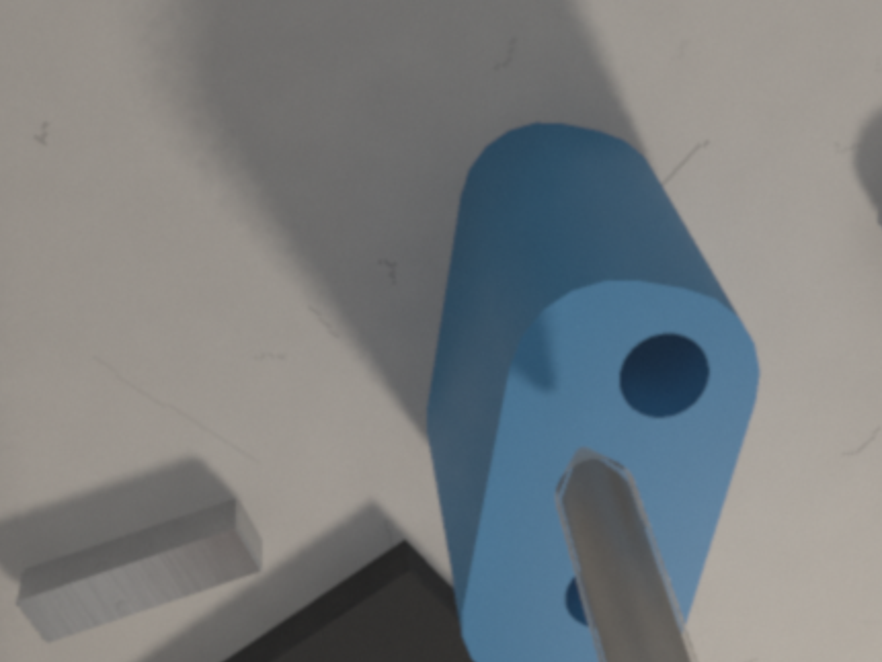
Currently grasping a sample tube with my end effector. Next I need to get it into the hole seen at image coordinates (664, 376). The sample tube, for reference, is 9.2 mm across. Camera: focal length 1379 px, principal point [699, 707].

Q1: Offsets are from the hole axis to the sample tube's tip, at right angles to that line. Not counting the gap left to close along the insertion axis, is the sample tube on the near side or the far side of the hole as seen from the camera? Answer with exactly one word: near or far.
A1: far

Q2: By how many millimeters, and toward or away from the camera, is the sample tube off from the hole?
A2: 2.1 mm away from the camera.

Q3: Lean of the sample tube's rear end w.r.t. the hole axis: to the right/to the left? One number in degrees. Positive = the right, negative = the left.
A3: -1

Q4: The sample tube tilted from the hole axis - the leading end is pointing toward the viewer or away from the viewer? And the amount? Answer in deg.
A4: 1° toward
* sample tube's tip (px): [583, 455]
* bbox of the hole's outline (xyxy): [619, 333, 709, 417]
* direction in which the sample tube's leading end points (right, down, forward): [-0.22, -0.66, 0.72]
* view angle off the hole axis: 30°
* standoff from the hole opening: 6.1 mm
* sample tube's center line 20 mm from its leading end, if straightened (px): [616, 551]
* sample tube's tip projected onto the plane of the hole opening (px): [574, 429]
